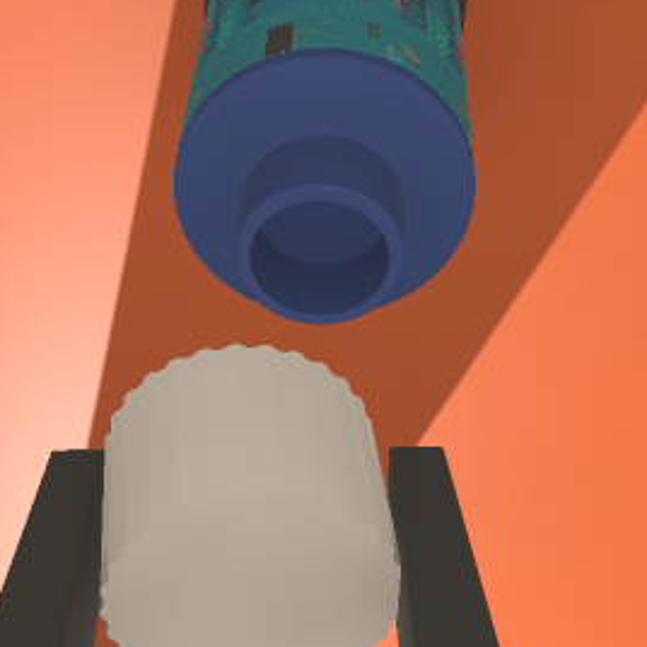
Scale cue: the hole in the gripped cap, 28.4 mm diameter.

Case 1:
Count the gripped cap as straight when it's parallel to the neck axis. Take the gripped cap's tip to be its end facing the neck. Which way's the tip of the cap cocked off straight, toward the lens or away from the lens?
Away

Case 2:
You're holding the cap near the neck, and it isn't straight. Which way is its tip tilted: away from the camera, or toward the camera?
away

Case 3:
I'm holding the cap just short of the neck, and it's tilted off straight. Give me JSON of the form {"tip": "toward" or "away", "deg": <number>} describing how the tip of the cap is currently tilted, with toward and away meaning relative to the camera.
{"tip": "away", "deg": 4}

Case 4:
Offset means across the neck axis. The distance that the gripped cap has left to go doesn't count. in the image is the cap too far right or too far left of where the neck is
too far left

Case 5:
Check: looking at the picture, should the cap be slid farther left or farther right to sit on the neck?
Farther right

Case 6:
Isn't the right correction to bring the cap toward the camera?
No

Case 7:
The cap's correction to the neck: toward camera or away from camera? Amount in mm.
Away from camera, 10.7 mm.

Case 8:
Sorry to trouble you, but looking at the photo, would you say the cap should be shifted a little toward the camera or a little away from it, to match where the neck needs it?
away

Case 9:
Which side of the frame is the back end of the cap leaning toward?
Right

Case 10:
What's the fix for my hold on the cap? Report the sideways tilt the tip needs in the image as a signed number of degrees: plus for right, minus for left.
8°

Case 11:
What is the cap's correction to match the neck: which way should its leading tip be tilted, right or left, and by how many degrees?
Right, 8 degrees
